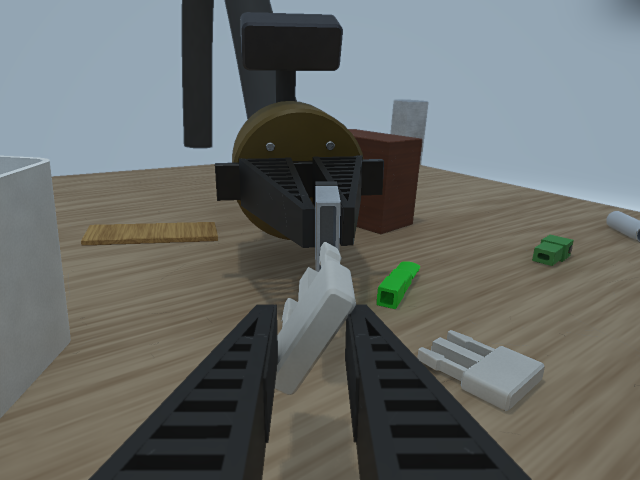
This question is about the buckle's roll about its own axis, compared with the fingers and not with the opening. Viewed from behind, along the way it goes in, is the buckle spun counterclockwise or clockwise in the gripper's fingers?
clockwise
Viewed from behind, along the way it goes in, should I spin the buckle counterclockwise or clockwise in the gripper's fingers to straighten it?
counterclockwise
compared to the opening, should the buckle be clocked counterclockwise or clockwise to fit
counterclockwise
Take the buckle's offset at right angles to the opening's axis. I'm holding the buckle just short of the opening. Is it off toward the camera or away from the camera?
It's off away from the camera.
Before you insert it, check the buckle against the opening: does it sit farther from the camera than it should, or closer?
Farther
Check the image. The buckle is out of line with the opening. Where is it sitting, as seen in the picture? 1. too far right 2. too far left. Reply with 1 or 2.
2
